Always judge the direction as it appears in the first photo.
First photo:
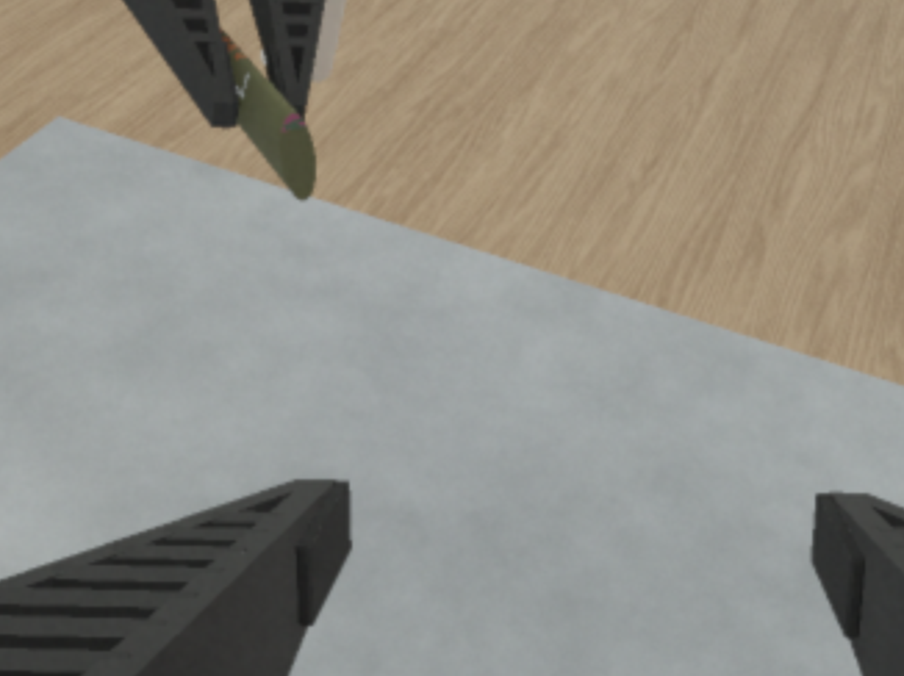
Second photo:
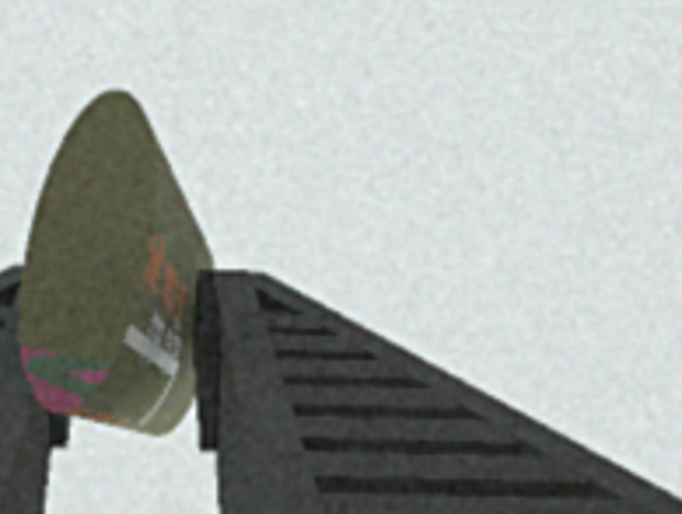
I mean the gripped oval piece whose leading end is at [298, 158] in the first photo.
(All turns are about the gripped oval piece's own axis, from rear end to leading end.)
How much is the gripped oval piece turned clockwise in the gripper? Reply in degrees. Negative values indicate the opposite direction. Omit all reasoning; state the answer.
-10
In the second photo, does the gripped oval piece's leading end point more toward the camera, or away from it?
away
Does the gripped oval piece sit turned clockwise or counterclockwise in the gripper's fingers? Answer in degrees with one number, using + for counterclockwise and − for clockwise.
10
